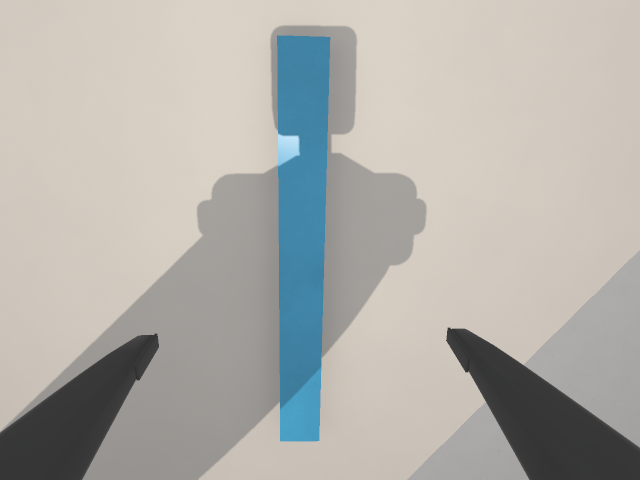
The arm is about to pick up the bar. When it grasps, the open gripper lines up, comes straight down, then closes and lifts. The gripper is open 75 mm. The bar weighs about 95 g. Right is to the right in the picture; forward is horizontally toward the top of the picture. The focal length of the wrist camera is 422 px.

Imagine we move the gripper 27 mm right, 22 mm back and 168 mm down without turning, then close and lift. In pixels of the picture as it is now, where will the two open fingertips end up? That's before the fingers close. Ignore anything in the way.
[286, 232] and [400, 231]

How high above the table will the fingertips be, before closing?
4 mm

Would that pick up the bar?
No
